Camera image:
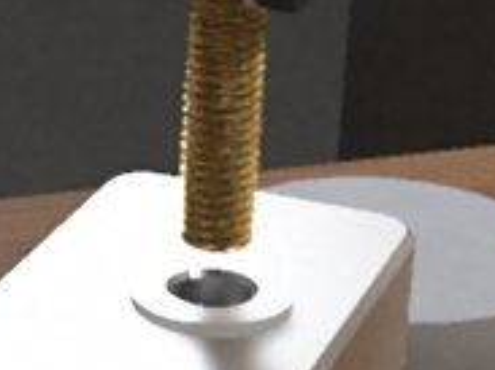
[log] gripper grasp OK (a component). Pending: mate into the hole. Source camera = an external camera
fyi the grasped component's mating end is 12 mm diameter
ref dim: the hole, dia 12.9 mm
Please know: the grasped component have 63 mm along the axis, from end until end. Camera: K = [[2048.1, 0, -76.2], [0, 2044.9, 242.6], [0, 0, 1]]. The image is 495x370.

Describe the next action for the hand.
It's lined up and straight, so push it straight in.
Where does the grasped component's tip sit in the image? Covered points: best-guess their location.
[215, 239]
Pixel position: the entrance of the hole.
[211, 287]
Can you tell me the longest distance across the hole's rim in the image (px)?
82
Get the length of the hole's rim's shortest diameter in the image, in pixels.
34
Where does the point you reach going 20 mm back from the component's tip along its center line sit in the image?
[222, 120]
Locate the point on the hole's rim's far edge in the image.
[212, 270]
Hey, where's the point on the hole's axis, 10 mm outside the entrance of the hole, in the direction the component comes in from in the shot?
[214, 229]
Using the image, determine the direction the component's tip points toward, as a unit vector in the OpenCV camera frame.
[0.01, 0.91, 0.41]
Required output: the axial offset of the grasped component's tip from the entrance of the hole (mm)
8.2
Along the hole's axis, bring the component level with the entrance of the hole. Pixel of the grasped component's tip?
[213, 287]
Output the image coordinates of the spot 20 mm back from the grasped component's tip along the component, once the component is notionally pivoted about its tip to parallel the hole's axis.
[222, 120]
